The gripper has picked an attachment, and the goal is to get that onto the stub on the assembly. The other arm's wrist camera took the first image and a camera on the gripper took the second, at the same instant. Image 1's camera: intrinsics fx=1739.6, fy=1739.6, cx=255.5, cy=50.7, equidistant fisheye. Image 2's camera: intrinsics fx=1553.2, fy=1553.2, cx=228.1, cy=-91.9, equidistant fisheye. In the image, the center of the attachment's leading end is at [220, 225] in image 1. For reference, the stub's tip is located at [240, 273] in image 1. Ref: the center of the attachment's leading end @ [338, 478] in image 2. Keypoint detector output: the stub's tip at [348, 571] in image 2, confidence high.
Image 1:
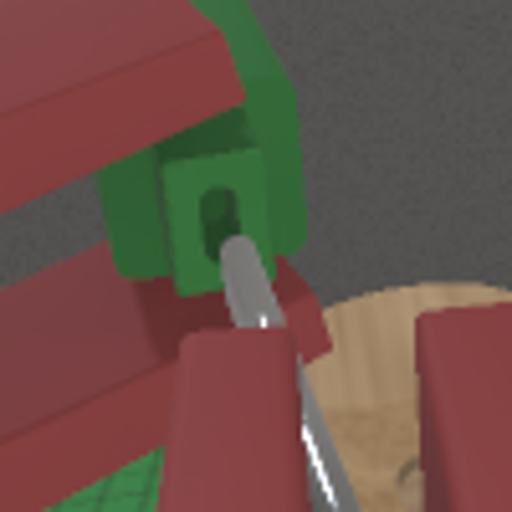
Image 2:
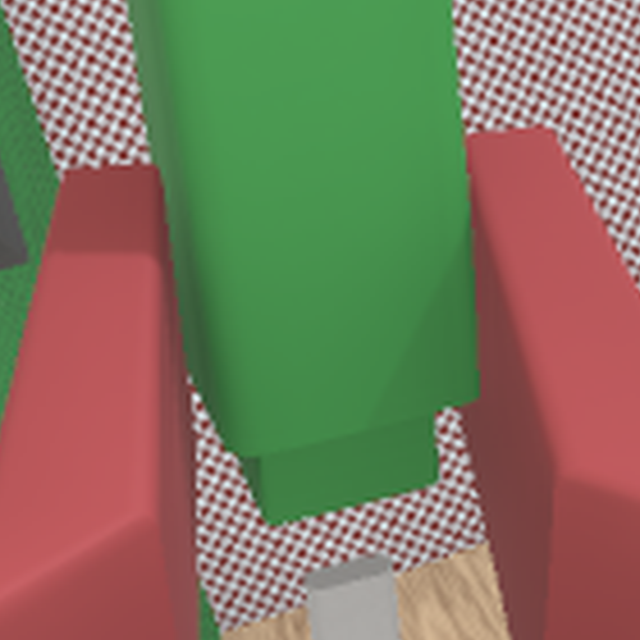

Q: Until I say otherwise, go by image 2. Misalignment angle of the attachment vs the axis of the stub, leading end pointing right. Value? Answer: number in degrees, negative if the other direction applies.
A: 0

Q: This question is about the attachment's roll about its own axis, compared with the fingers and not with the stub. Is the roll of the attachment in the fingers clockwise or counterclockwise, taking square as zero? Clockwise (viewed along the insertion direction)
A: Counterclockwise
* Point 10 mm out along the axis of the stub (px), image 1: [217, 211]
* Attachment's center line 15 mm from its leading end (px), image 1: [190, 144]
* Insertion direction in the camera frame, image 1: [0.18, 0.35, -0.92]
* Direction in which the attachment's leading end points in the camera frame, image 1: [0.18, 0.35, -0.92]
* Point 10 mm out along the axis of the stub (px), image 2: [334, 447]
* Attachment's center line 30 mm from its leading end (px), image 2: [284, 33]
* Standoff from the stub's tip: 7.7 mm
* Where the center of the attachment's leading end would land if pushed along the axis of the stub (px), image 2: [349, 572]
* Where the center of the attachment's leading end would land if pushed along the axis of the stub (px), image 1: [238, 273]
